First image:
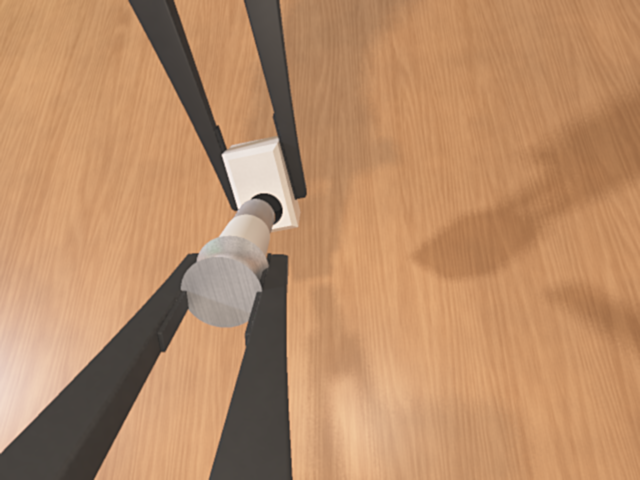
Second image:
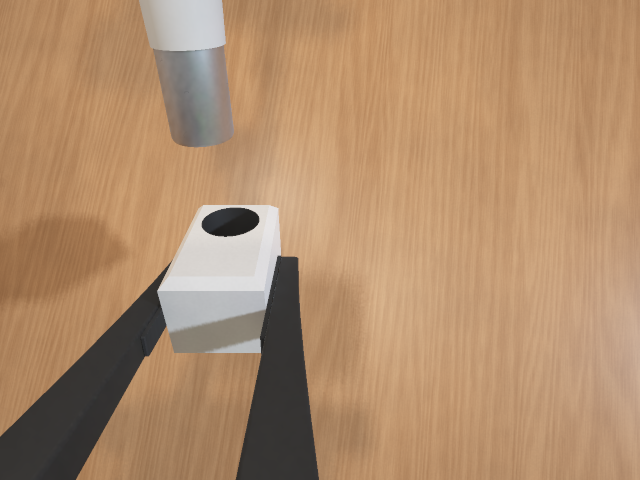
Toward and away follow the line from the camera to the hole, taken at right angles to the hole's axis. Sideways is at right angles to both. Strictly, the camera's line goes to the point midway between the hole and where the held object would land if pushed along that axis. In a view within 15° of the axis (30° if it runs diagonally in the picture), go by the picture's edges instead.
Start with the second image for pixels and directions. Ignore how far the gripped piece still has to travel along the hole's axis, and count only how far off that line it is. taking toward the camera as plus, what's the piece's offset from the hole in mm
+6 mm
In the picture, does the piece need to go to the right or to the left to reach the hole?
It needs to go to the right.
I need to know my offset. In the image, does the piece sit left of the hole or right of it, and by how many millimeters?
Left of it, 3 mm
